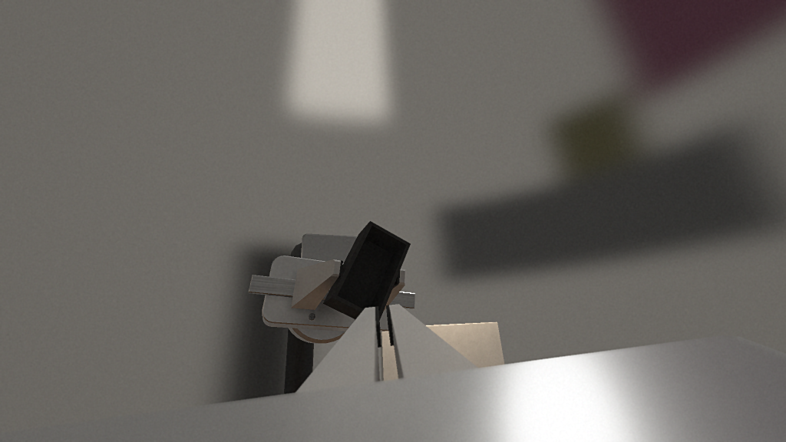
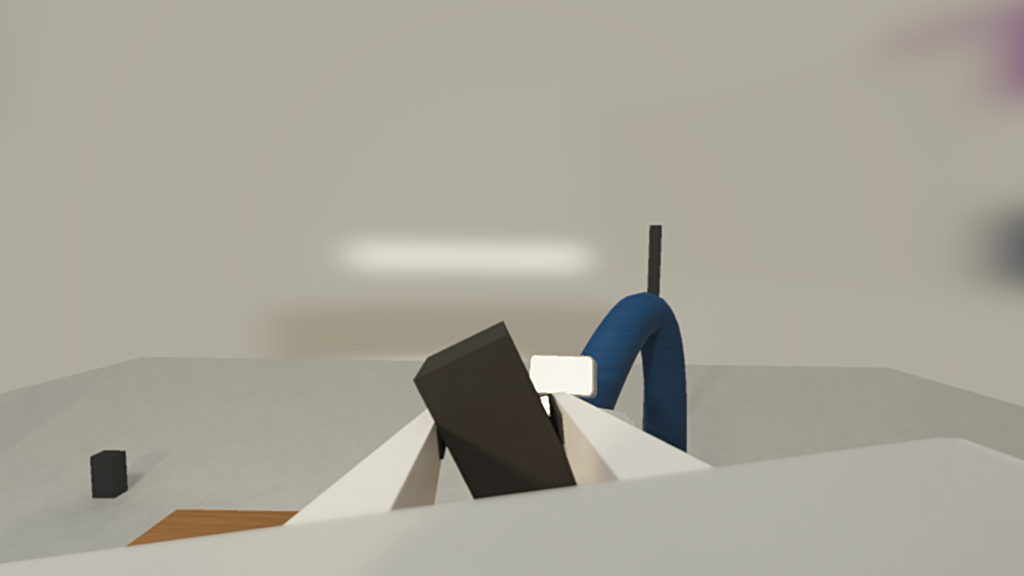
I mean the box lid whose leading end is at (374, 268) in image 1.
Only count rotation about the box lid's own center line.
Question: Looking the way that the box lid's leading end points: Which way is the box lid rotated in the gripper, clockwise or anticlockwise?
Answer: anticlockwise
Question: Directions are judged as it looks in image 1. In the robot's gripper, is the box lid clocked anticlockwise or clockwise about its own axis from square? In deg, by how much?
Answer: clockwise, 20°
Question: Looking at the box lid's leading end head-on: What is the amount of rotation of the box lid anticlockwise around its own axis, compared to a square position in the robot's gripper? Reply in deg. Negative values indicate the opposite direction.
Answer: -20
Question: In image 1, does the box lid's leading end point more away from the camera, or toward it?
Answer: toward
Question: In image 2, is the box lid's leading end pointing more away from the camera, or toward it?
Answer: away
